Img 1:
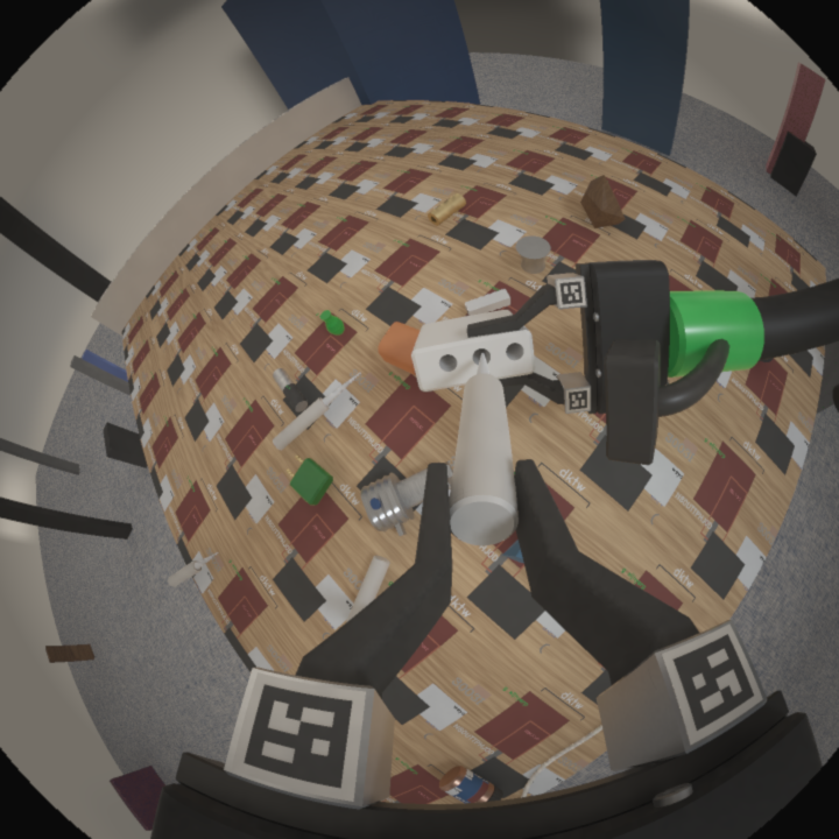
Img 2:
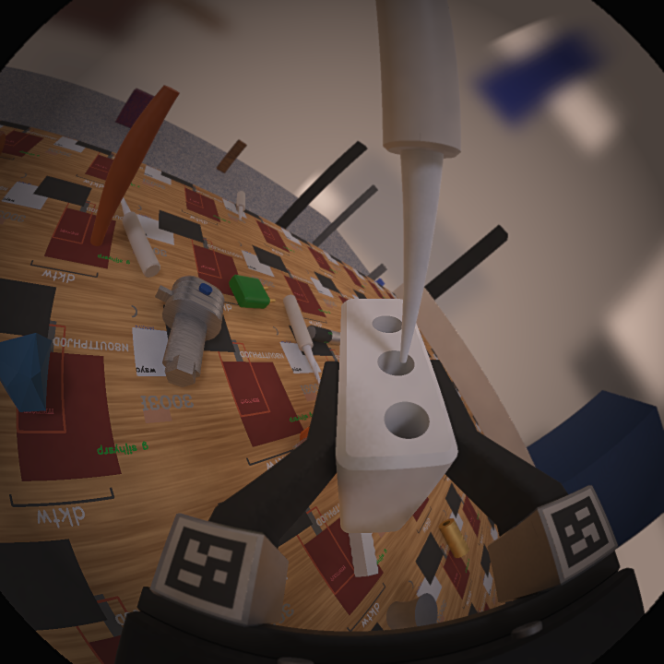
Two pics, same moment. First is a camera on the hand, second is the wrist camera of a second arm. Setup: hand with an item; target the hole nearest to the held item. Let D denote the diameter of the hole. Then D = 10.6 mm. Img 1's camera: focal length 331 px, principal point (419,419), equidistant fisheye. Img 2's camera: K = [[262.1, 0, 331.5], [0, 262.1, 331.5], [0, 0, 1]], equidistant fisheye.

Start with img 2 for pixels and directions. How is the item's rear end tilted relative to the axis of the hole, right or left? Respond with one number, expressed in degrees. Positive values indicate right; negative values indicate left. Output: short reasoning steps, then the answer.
Tip at (403,360)
50 mm back along its center line: (421,163)
If it were straight, that would be at (422,161)
The difference has a component of 0.1 px left
At about 4.91 px/mm, that's 0.1 / 4.91 = 0.0 mm
Its rear end leans asin(0.0 / 50) = 0° that way
Answer: 0

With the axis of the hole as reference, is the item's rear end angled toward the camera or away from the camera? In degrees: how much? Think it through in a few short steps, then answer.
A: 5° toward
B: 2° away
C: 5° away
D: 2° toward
If it were straight, the item would be seen about 49° from end-on
It's seen about 54° from end-on
Its rear end leans 54 - 49 = 5° away from the camera, so its tip points toward the camera
Answer: C

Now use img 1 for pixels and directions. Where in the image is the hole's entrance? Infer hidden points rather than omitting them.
(481,357)

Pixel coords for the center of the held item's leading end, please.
(482,354)

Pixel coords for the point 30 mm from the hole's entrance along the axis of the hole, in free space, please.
(486,375)

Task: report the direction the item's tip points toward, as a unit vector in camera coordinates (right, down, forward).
[0.17, -0.47, 0.87]

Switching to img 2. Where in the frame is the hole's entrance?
(396,362)

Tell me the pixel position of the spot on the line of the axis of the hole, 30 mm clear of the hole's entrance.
(408,258)

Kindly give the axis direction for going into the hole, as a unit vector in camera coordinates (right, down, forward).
[0.04, 0.82, 0.57]

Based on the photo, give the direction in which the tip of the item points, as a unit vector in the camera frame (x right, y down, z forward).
[0.02, 0.86, 0.51]

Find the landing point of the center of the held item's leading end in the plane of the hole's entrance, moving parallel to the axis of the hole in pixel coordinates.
(402,364)

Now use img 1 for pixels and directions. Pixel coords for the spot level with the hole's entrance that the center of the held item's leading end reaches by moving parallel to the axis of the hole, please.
(482,354)

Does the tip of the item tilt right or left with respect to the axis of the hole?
Right

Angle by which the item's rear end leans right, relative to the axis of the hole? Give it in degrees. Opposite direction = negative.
-4
